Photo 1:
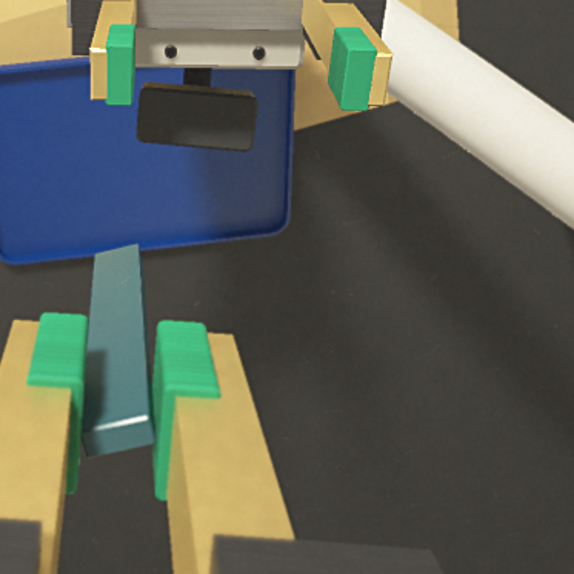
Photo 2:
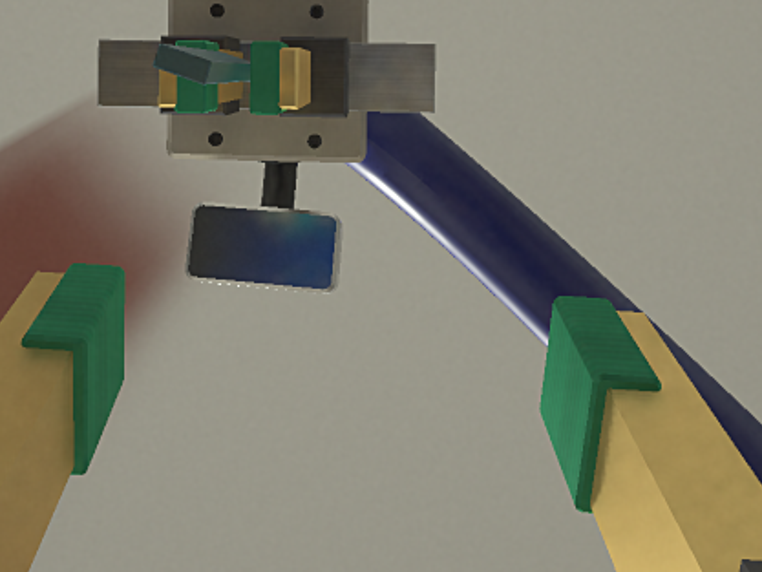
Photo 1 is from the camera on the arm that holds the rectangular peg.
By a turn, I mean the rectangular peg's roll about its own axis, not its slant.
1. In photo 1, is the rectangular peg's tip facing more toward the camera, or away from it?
Away
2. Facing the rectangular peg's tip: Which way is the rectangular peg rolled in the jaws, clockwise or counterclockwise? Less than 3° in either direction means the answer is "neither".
Clockwise
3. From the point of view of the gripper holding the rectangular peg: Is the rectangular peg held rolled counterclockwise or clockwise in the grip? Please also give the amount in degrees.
18.3° counterclockwise
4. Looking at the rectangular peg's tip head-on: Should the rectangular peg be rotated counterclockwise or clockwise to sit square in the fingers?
Counterclockwise
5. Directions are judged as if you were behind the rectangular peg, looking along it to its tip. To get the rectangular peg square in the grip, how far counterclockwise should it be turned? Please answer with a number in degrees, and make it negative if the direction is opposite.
-18.3
